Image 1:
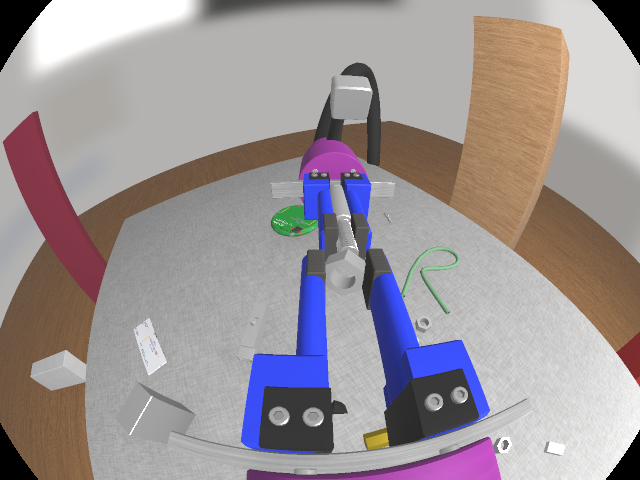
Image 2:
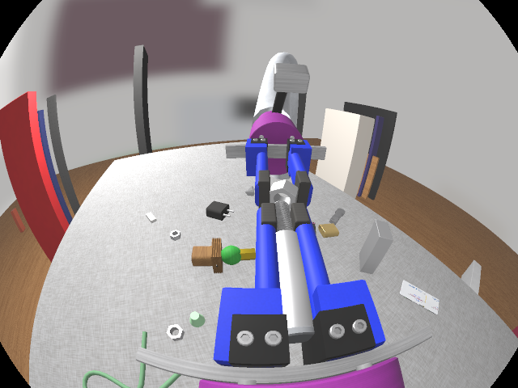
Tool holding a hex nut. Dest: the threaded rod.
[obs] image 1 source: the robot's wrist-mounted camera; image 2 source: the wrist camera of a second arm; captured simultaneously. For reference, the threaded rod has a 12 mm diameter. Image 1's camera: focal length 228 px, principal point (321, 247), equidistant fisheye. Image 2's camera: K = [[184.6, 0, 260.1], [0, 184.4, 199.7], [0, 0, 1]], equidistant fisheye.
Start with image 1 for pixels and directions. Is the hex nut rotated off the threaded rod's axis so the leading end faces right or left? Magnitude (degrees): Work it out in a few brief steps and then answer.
Leading end at (346, 267)
10 mm back along its center line: (342, 278)
If it were straight, that would be at (349, 281)
The difference has a component of 5.6 px left
At about 2.06 px/mm, that's 5.6 / 2.06 = 2.7 mm
Its tail end leans asin(2.7 / 10) = 16° that way, so its leading end points right
Answer: Right, 16°

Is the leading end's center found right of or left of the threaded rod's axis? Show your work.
Leading end at (346, 267), threaded rod at (348, 254)
Gap along the axis ≈ 9.8 mm
Pushed straight on, it lands at (344, 255)
Its miss has a component of 3.9 px left
Scale that way ≈ 1.81 px/mm
Offset = 3.9 / 1.81 = 2.2 mm
Answer: Left

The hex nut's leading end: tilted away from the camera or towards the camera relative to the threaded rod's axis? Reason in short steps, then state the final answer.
Leading end at (346, 267)
10 mm back along its center line: (342, 278)
If it were straight, that would be at (349, 281)
The difference has a component of 3.2 px towards the camera
At about 1.41 px/mm, that's 3.2 / 1.41 = 2.3 mm
Its tail end leans asin(2.3 / 10) = 13° that way, so its leading end points away from the camera
Answer: Away
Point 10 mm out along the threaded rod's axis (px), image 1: (350, 267)
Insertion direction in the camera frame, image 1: [-0.04, -0.61, 0.79]
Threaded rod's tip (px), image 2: (280, 207)
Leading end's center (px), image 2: (282, 199)
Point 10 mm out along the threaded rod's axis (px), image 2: (279, 199)
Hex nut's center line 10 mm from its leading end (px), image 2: (285, 191)
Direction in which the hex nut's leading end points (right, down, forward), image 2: [-0.32, 0.66, -0.68]
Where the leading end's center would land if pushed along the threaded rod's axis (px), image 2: (283, 208)

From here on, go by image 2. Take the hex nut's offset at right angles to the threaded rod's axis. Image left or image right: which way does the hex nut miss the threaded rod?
Image right

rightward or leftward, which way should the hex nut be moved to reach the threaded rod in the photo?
leftward
